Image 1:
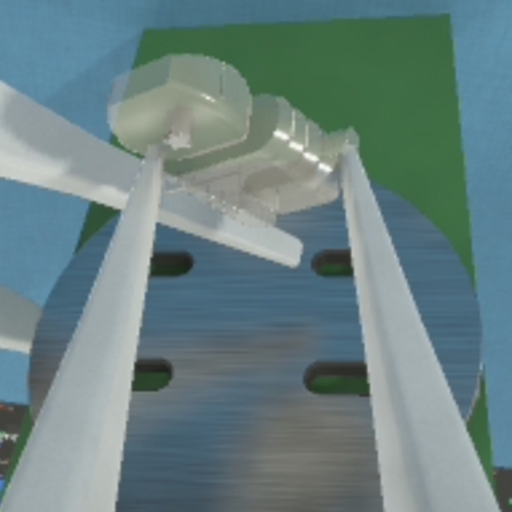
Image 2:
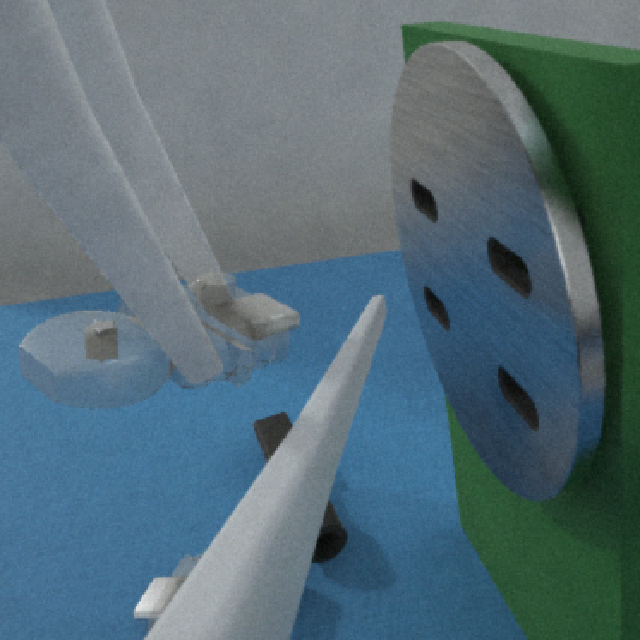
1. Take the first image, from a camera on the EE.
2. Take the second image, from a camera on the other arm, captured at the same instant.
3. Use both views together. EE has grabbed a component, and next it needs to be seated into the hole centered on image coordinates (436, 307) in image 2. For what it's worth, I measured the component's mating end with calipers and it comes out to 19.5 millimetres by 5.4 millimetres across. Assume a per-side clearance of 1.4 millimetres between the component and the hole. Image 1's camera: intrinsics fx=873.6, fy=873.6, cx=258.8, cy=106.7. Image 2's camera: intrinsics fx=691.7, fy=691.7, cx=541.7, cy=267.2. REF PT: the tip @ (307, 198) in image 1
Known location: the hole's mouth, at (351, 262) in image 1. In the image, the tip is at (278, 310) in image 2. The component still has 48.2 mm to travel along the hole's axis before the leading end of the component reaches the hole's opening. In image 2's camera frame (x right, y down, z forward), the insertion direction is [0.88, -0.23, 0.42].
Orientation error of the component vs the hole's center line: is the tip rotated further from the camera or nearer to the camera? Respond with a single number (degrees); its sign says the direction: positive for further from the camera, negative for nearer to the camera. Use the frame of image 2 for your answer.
31

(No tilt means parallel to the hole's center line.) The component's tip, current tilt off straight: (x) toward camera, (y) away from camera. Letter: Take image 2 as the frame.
y

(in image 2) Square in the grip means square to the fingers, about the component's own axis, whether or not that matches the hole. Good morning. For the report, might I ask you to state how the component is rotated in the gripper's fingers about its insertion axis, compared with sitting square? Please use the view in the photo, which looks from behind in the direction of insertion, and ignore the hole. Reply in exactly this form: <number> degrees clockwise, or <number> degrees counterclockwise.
6 degrees clockwise

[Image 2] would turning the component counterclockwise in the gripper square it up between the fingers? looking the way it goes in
yes

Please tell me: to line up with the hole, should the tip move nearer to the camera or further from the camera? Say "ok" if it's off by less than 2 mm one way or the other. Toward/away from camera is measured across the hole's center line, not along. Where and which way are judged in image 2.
Further

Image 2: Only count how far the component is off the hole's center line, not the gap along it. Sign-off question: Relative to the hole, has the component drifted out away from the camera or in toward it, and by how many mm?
In toward the camera, 13.6 mm

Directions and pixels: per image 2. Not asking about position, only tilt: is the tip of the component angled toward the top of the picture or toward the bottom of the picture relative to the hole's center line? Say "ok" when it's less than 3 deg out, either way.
ok

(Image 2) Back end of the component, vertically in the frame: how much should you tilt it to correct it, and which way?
2°, up

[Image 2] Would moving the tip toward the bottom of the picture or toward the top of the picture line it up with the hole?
Down

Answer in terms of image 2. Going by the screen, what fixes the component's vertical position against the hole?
Bring it lower

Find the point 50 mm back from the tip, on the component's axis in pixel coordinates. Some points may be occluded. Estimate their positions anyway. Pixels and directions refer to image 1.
(172, 103)

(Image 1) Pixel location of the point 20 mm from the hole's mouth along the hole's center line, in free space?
(346, 220)

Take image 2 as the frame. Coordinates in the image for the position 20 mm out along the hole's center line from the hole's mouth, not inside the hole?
(377, 323)

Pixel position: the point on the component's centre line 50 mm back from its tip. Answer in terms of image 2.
(88, 360)

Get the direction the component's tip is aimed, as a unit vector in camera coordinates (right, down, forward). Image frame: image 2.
[0.54, -0.17, 0.82]

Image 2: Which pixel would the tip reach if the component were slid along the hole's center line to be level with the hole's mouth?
(438, 271)

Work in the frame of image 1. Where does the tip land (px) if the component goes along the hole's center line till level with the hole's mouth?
(324, 309)

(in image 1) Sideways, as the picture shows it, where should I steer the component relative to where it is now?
Further right
